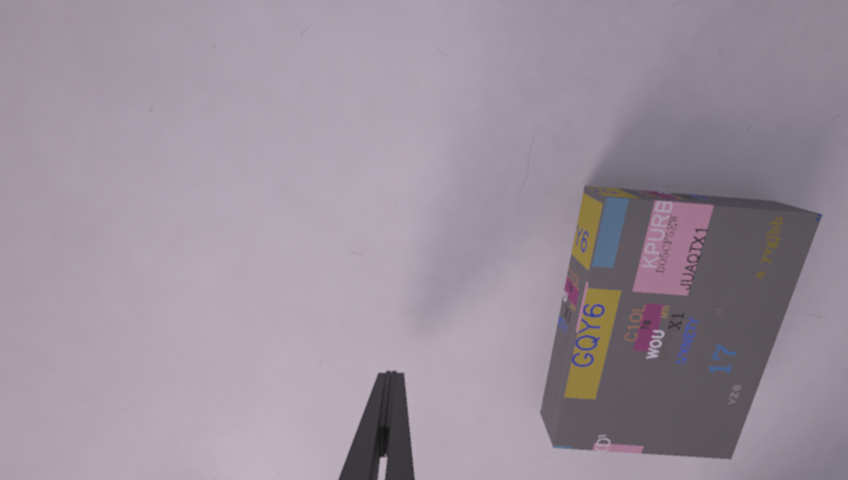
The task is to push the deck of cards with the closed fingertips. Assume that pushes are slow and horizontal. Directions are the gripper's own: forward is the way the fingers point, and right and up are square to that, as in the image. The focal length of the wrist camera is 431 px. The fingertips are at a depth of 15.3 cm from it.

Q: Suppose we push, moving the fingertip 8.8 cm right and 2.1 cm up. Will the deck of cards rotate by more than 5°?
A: No

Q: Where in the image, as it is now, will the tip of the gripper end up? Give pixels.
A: [649, 334]
